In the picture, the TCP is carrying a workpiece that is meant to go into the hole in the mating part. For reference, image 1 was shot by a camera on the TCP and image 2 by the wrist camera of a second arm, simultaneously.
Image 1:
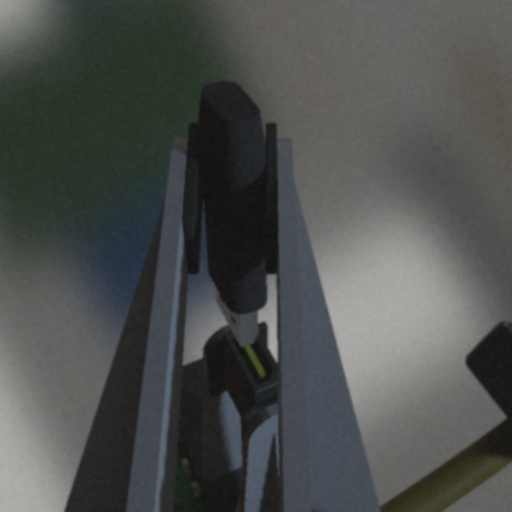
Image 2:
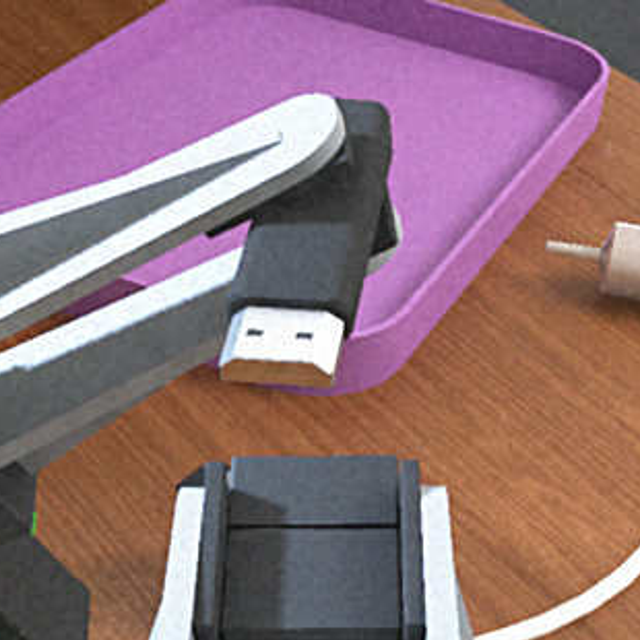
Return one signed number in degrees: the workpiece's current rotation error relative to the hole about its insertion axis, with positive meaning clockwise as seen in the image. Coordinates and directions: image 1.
3
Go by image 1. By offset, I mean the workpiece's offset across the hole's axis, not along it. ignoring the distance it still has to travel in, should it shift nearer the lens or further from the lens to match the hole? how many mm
further from the lens, 7.3 mm
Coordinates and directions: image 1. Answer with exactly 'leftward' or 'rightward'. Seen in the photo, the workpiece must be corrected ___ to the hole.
rightward
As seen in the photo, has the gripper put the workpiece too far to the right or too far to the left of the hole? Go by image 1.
It has put it too far to the left.
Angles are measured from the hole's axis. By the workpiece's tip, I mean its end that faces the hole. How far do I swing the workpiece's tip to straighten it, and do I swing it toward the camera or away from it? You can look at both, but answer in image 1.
10°, away from the camera
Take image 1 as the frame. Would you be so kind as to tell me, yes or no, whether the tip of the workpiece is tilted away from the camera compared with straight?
No
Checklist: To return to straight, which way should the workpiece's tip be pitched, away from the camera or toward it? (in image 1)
The tip should be pitched 10° away from the camera.
